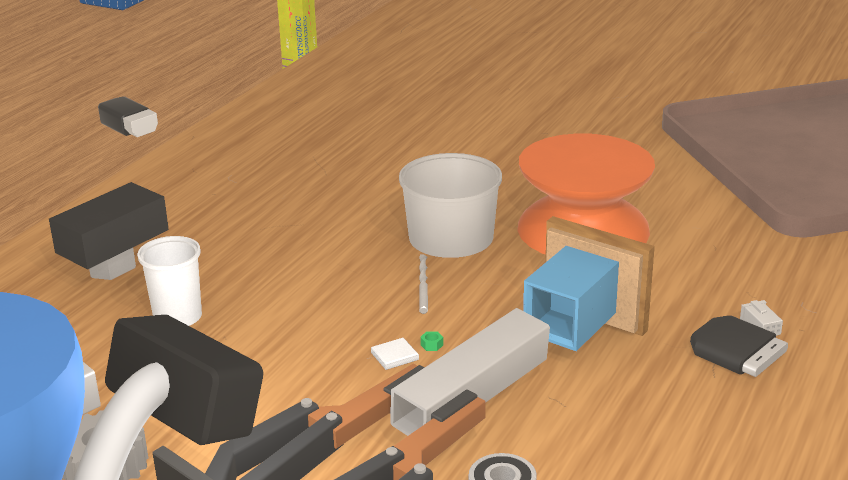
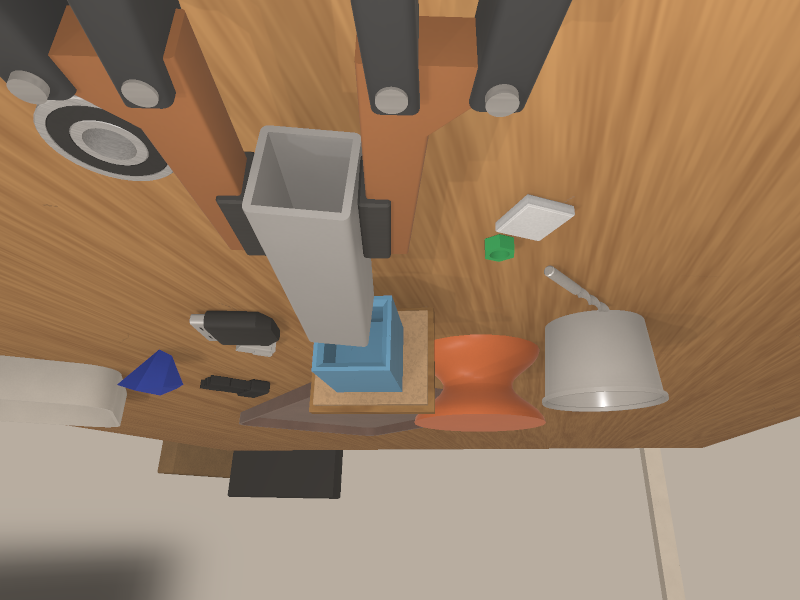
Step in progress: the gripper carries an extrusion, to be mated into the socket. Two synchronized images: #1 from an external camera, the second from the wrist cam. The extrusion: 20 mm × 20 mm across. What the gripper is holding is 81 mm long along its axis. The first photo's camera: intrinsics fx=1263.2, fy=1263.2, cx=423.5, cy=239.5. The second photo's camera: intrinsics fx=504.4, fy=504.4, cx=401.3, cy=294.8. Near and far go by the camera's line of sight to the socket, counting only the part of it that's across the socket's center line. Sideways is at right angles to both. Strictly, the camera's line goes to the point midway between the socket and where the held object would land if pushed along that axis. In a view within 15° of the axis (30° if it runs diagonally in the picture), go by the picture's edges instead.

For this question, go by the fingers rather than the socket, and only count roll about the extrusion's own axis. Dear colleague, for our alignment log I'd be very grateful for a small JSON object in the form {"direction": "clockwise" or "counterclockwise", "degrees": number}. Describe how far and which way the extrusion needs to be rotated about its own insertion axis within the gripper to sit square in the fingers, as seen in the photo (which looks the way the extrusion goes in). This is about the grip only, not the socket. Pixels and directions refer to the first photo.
{"direction": "counterclockwise", "degrees": 4}
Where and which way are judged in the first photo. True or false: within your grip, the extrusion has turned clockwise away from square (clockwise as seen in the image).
True
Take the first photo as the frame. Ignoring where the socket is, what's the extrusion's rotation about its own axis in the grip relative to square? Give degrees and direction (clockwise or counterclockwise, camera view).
4° clockwise
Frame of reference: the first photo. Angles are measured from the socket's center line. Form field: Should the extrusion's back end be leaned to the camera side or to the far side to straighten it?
The back end should be leaned 5° to the camera side.
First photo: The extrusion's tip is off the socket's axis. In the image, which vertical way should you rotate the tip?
Up
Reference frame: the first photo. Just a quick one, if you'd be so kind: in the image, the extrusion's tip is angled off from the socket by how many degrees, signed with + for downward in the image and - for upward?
+6°
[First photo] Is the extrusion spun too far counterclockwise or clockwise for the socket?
Clockwise
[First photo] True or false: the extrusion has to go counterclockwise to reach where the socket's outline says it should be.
True.
